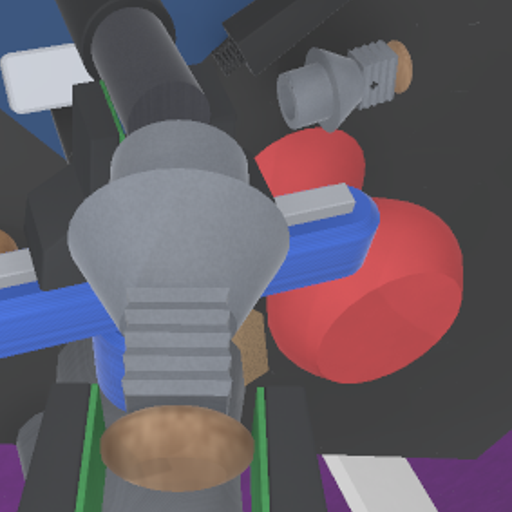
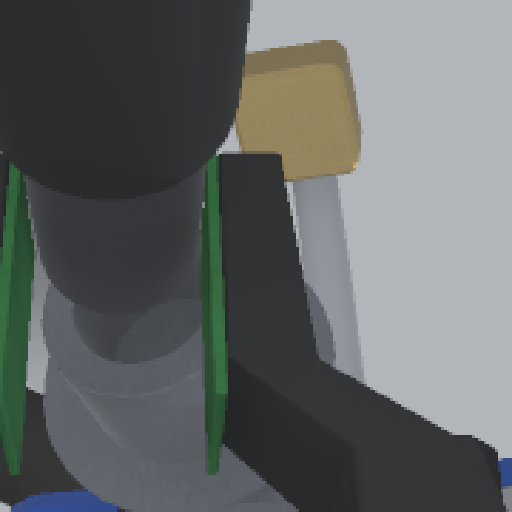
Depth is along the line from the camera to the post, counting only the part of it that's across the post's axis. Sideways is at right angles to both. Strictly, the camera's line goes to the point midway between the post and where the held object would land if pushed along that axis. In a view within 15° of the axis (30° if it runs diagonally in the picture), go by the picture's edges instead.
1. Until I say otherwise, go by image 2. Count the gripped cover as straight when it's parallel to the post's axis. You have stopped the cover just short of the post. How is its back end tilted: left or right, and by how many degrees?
Right, 17°
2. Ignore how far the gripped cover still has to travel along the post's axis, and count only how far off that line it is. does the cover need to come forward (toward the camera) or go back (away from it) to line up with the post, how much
back, 1.0 mm
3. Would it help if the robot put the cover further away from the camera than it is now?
Yes
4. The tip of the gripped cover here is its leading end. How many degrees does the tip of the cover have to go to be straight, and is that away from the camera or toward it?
11°, toward the camera
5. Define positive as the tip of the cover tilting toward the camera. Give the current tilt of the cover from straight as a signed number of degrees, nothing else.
-11
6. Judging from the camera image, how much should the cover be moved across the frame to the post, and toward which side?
3.0 mm toward the left
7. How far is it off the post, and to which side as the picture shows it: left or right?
3.0 mm to the right
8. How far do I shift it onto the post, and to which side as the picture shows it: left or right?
3.0 mm to the left
